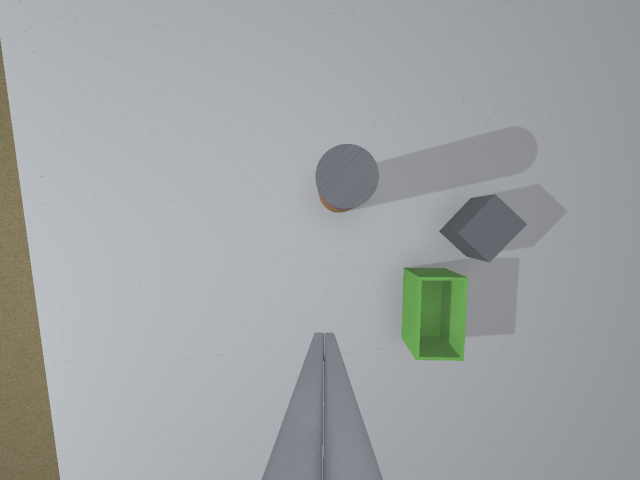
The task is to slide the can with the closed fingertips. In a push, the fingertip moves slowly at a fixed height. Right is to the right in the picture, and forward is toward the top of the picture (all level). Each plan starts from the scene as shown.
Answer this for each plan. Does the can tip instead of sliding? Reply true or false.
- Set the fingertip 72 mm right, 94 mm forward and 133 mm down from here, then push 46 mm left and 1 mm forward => true
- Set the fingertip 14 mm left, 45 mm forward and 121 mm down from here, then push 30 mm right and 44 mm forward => true
